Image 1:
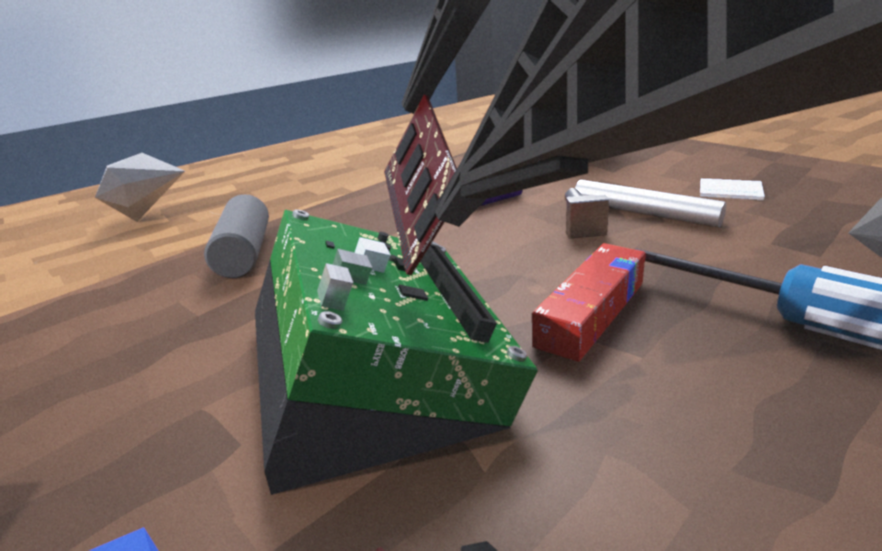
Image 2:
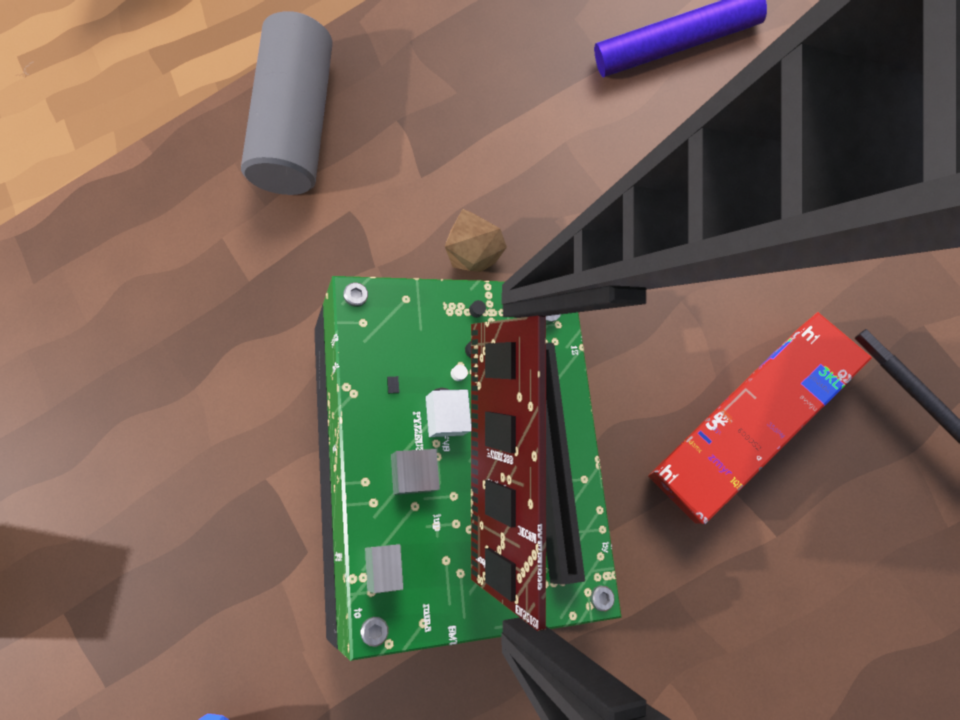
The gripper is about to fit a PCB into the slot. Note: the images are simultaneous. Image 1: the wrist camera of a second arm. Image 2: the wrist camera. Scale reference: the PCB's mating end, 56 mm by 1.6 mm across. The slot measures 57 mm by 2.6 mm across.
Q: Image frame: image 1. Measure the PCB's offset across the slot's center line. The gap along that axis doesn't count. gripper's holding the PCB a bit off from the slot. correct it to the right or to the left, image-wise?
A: to the right

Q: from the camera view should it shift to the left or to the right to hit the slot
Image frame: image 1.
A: to the right

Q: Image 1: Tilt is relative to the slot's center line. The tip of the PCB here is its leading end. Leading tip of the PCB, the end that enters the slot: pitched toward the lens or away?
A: Away

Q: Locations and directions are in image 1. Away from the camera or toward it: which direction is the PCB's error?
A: Toward the camera.

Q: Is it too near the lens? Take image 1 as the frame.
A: Yes

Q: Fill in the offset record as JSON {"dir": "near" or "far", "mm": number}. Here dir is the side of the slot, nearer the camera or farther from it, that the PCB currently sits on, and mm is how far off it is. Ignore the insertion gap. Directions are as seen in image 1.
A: {"dir": "near", "mm": 9.9}

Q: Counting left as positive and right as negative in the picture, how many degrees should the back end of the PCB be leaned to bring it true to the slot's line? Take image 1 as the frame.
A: 9.5°
